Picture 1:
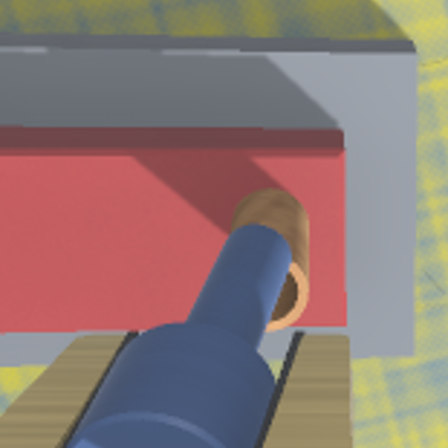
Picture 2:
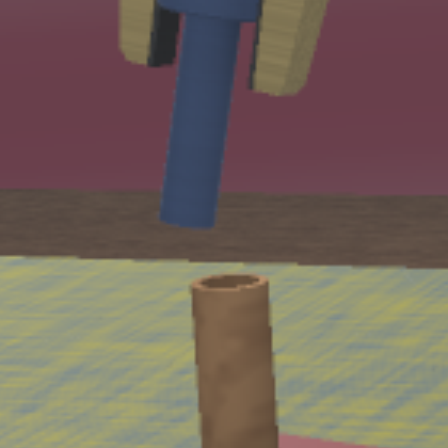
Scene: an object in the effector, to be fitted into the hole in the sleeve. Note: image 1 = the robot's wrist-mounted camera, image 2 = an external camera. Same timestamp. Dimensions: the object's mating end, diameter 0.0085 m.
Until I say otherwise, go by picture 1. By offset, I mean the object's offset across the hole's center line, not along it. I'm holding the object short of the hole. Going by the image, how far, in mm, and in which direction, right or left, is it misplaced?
1.3 mm, left
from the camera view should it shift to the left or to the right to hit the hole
to the right
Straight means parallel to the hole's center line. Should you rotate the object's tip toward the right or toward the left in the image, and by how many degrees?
Toward the left, 8°
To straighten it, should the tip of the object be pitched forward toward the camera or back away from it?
The tip should be pitched back away from the camera.
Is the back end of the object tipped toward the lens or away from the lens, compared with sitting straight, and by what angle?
Away from the lens, 8°
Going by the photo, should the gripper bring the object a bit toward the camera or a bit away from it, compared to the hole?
A bit away from the camera, 9.4 mm.
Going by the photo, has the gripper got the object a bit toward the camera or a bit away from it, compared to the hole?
A bit toward the camera, 9.4 mm.
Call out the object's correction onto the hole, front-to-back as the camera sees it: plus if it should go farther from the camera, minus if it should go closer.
+9.4 mm
